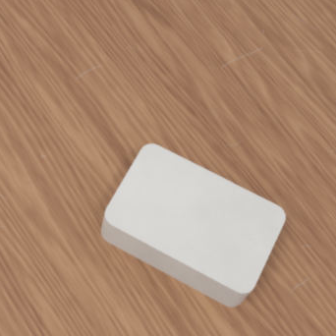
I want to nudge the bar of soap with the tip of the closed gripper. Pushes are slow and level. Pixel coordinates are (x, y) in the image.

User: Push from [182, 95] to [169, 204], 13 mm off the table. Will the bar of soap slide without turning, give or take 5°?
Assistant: No.

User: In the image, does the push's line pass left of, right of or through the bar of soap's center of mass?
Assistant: Left of it

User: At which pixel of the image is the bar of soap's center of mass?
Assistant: [190, 223]

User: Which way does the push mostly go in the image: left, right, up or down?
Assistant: down
